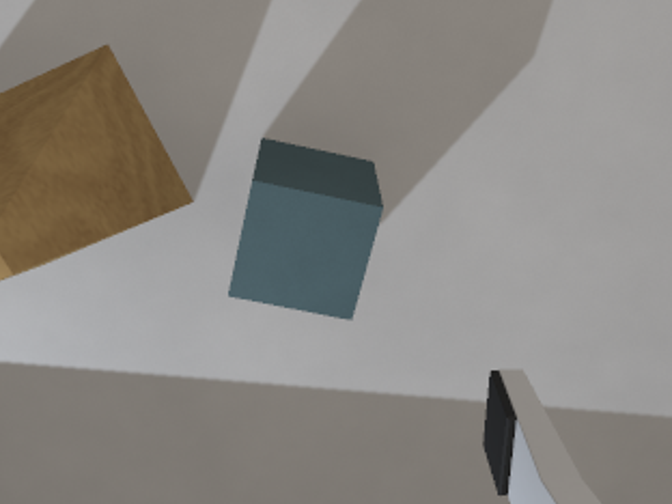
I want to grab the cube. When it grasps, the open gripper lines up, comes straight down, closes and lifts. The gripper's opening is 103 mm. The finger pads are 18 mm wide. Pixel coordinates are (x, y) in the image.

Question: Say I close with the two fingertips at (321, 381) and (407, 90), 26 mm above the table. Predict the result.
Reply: It's held firmly, and lifts cleanly.
